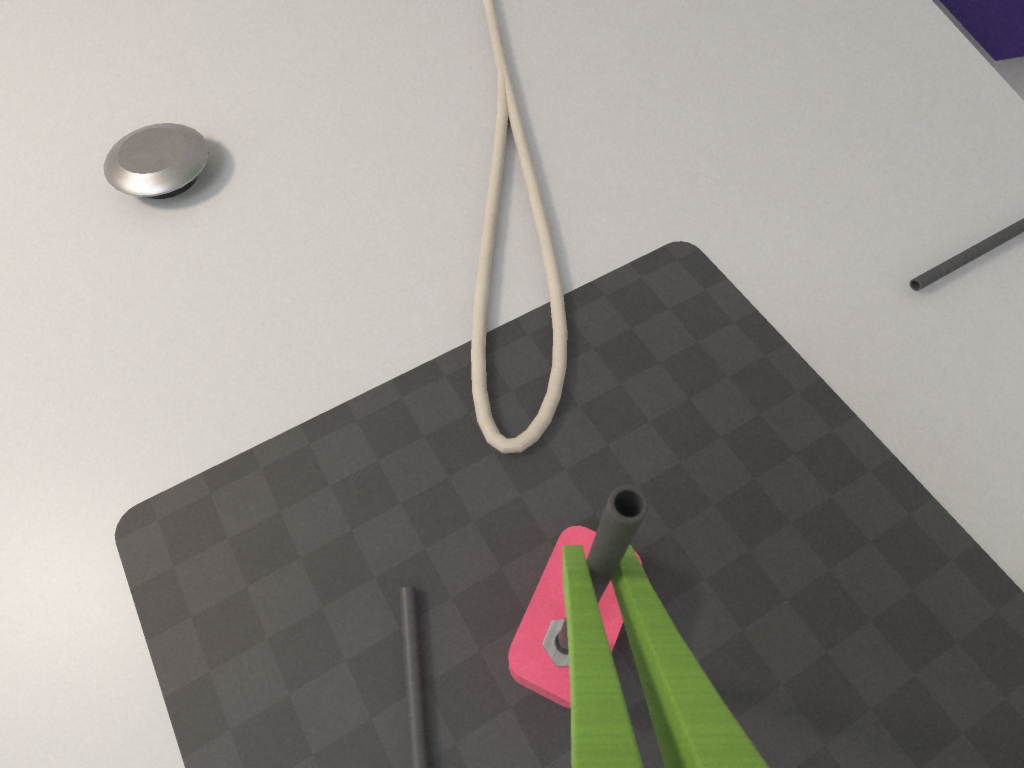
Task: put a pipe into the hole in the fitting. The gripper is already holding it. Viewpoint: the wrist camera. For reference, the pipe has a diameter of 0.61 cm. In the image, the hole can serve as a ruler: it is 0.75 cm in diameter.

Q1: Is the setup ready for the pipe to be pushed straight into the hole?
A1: Yes. It's lined up and straight, so slide it straight in.
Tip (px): [567, 638]
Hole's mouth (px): [566, 642]
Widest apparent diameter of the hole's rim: 24 px
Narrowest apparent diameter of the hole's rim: 23 px
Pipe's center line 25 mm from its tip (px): [574, 625]
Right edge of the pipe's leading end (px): [577, 638]
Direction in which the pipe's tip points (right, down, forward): [0.00, 0.49, 0.87]
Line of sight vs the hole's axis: 9°
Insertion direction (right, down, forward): [0.00, 0.49, 0.87]
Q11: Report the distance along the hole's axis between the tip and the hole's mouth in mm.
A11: Can't tell exactly when looking along the axis: roughly 0 to 24 mm. A side view would settle it.
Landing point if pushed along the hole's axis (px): [566, 641]
